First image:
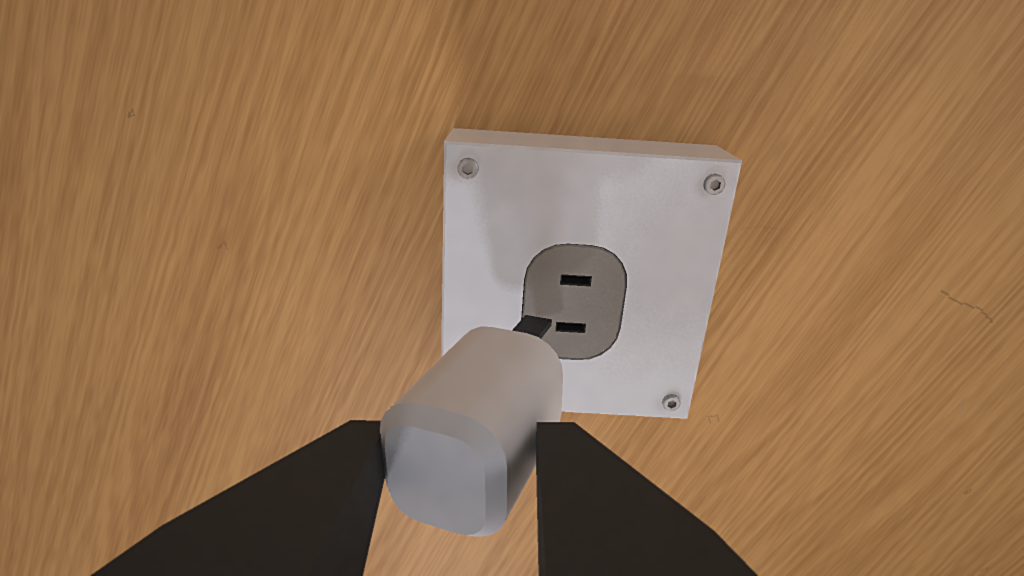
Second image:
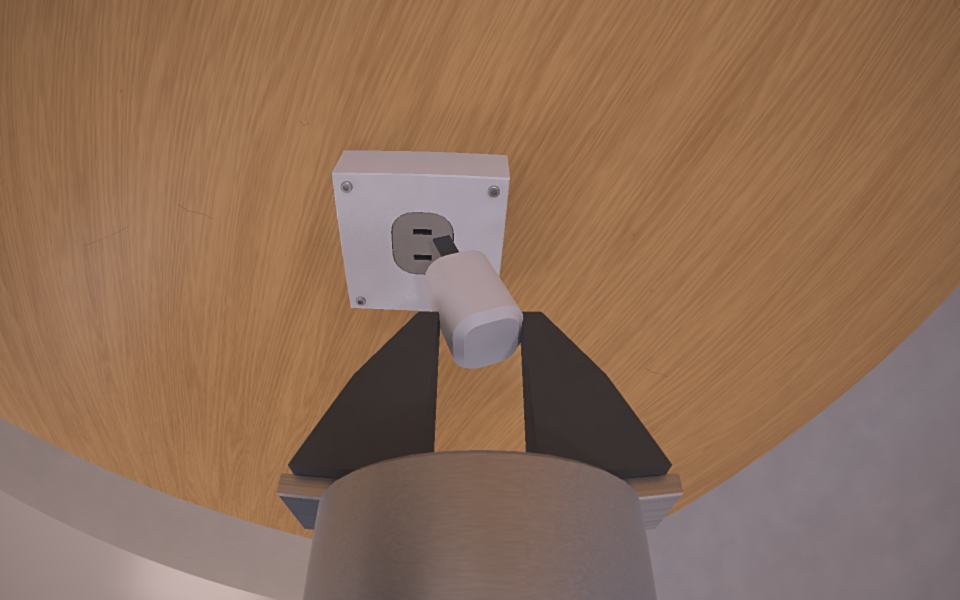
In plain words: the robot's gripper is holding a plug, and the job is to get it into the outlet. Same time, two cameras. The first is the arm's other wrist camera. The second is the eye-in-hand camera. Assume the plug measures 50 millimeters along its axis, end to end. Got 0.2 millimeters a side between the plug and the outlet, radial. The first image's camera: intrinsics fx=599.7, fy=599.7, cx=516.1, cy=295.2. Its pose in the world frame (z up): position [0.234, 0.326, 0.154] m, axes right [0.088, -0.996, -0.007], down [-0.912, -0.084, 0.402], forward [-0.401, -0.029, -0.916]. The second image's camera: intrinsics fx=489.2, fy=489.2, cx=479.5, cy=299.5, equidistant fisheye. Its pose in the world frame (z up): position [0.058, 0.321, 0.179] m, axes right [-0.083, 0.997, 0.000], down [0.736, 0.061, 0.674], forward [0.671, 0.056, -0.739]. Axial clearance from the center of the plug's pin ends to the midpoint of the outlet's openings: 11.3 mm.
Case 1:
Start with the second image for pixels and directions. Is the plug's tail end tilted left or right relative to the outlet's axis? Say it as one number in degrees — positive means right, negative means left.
20.6
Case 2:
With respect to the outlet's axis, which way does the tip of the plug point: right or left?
Left
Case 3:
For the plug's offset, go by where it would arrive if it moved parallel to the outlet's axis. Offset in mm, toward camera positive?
6.4 mm
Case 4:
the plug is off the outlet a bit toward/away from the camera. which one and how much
toward, 6.4 mm
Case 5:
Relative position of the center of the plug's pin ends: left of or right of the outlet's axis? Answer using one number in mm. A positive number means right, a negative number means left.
7.8
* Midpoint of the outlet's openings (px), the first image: (573, 304)
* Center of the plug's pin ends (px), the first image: (538, 344)
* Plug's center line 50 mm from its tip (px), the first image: (434, 481)
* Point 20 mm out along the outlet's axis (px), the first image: (580, 343)
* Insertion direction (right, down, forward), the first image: [0.01, -0.40, 0.92]
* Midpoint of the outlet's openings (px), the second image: (422, 244)
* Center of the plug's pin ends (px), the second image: (441, 251)
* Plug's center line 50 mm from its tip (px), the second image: (491, 343)
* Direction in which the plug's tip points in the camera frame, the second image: [-0.36, -0.63, 0.69]
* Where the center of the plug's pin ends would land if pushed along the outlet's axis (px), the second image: (443, 234)
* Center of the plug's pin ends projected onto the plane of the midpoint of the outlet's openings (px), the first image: (537, 322)
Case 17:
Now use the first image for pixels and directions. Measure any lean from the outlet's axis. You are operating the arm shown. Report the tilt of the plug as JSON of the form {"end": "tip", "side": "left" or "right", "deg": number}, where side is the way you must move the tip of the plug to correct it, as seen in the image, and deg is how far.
{"end": "tip", "side": "left", "deg": 20.7}
